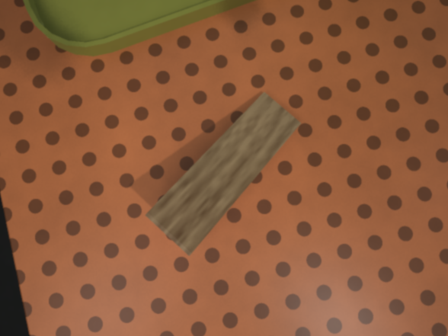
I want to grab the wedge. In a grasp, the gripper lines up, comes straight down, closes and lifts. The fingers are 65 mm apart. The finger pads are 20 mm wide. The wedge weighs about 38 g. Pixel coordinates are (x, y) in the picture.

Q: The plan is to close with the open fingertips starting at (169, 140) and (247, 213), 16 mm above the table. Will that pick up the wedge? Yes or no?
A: Yes
